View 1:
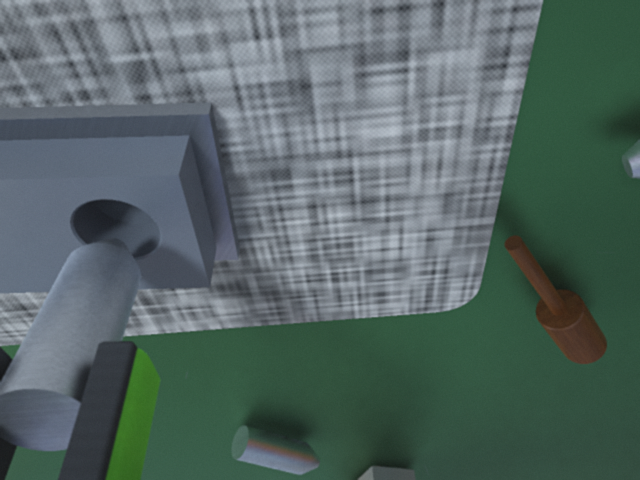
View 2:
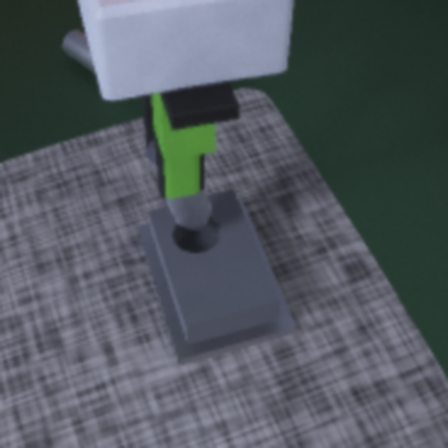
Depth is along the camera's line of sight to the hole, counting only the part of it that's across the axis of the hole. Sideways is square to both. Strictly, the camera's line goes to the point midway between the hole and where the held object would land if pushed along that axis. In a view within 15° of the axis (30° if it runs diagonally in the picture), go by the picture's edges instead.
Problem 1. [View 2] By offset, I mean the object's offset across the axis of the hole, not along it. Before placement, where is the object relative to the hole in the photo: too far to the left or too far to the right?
It's too far to the right.
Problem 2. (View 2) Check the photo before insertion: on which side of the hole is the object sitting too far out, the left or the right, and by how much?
The right, 1.2 mm
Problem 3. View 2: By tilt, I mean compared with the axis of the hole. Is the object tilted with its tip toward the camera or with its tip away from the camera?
It's tilted 2° with its tip toward the camera.
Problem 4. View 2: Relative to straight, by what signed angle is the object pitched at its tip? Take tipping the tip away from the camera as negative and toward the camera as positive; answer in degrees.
+2°
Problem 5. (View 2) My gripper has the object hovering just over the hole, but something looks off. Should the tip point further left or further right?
Further left.
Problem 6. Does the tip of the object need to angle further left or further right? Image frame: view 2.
Further left
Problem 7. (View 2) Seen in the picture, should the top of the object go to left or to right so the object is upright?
right
